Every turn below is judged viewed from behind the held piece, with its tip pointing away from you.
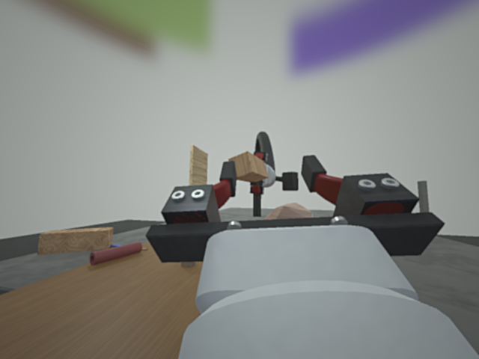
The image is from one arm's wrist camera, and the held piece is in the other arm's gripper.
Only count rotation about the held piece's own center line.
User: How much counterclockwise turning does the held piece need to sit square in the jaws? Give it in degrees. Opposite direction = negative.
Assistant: +22.5

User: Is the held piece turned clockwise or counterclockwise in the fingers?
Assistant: Clockwise
